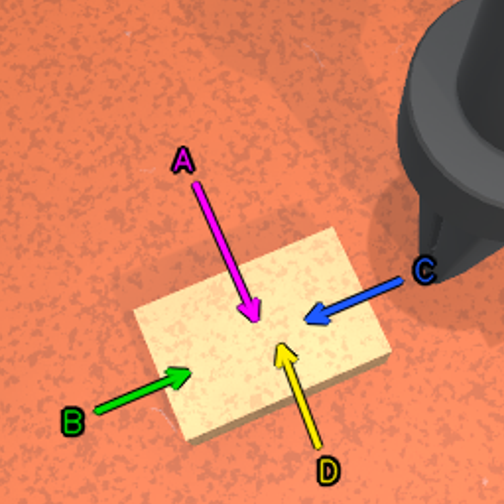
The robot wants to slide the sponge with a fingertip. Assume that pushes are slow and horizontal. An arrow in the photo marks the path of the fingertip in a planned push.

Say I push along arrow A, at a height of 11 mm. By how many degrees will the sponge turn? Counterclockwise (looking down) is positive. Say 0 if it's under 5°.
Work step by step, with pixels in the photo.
The push goes from [195, 184] to [254, 318].
In the photo, it goes mostly down.
The center of mass is at [263, 337].
The push's line passes through the center of mass.
Pushing down, through the center of mass, slides it with almost no turn.
Answer: 0
